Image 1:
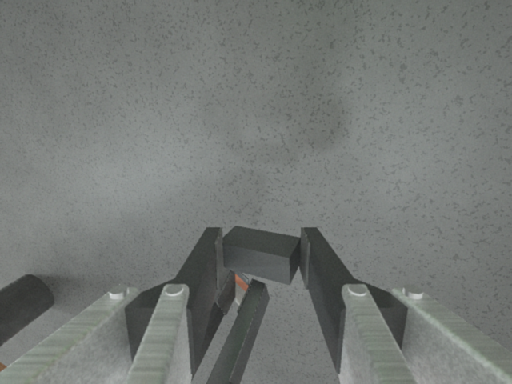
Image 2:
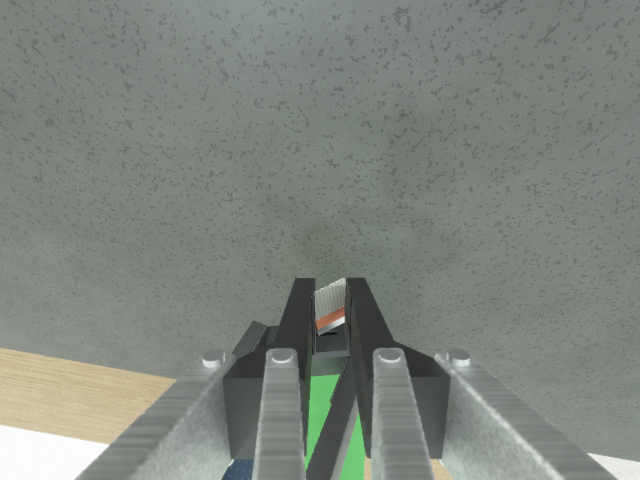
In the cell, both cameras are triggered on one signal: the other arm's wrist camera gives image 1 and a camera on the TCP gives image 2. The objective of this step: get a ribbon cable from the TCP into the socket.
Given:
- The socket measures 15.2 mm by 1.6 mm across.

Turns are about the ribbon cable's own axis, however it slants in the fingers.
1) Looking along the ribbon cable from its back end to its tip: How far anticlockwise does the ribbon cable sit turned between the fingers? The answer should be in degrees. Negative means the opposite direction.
27.3

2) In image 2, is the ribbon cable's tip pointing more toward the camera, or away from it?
away
